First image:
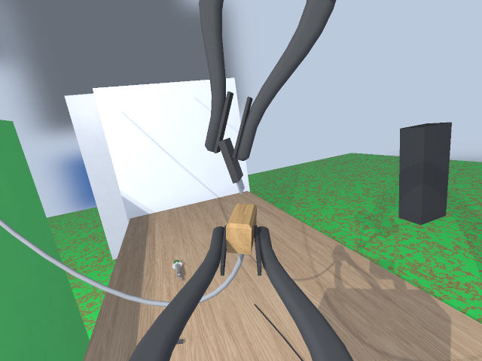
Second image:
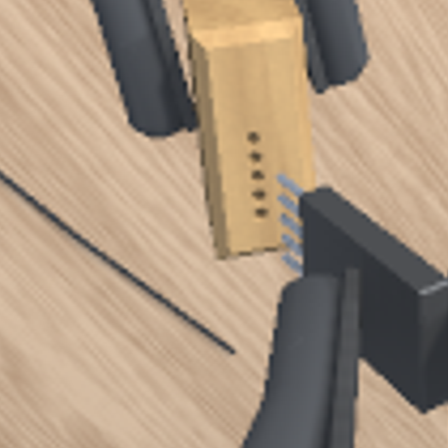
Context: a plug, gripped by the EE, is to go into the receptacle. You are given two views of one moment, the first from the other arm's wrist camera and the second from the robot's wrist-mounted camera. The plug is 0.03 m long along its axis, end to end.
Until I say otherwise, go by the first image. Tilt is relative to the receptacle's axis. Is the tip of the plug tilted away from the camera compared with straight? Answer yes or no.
no
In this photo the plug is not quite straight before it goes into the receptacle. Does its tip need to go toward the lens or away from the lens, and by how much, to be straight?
Away from the lens, 3.3°
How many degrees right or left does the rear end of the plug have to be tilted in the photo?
20.4° right.
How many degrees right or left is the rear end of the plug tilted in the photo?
20.4° left.
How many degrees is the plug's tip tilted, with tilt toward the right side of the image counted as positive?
20.4°
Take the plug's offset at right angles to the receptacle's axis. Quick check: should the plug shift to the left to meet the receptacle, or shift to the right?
It should shift to the right.
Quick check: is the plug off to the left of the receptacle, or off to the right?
It's off to the left.
